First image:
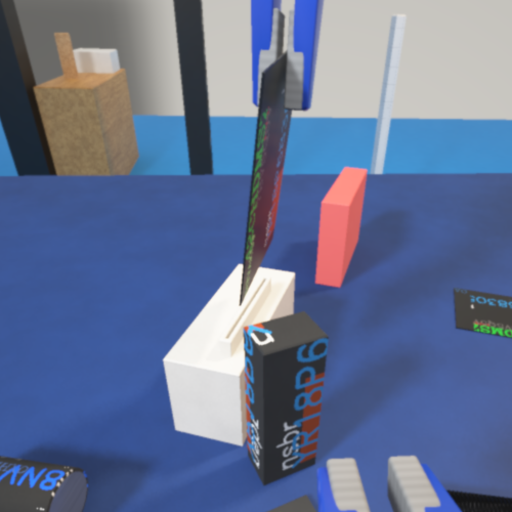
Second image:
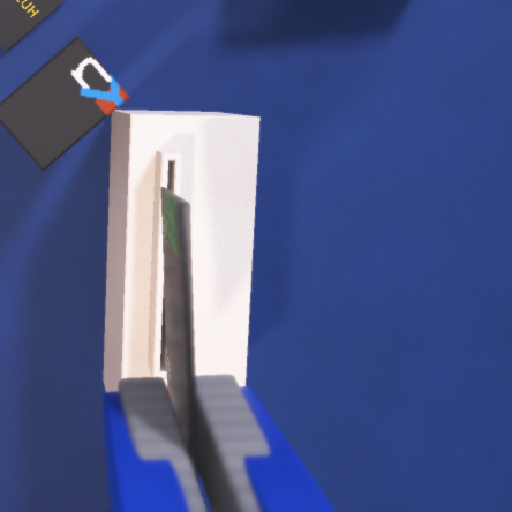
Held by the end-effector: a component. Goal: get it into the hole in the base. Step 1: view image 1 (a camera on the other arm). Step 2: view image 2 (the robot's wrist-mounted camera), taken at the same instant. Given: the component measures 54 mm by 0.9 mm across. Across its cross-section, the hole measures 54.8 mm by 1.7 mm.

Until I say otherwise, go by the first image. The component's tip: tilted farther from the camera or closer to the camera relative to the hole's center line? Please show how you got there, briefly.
If it were straight, the component would be seen about 62° from end-on
It's seen about 53° from end-on
Its back end leans 62 - 53 = 9° closer to the camera, so its tip points farther from the camera
Final answer: farther
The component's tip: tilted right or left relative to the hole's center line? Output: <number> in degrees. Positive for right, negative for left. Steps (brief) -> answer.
Tip at x=257, y=269
50 mm back along its center line: x=271, y=162
If it were straight, that would be at x=256, y=153
The difference has a component of 14.6 px right
At about 2.64 px/mm, that's 14.6 / 2.64 = 5.5 mm
Its back end leans asin(5.5 / 50) = 6° that way, so its tip points left
Final answer: -6
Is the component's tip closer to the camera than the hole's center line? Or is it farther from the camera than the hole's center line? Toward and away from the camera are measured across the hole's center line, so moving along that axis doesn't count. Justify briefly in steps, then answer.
The first image: tip at x=257, y=269, hole at x=248, y=304
The second image: tip at x=166, y=304, hole at x=167, y=268
Let g be the gap along the axis, d the offset away from the first image's camera, and s the offset to the right in the first image
s ≈ 4.6 mm
In the first image it looks 15.8 mm out along the axis: 0.84 g + 0.54 d - 0.01 s = 15.8
In the second image it looks 6.4 mm out along the axis: 0.31 g + 0.9 d - 0.31 s = 6.4
Solving: g = 17.0 mm, d = 2.8 mm
Final answer: farther
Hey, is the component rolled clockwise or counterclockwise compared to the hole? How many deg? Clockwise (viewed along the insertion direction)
counterclockwise, 3°
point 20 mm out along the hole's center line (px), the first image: x=247, y=266
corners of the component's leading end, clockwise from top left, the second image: x=160, y=193, x=164, y=192, x=172, y=417, x=168, y=416
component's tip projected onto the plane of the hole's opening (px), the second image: x=153, y=284
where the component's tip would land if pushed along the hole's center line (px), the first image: x=257, y=301
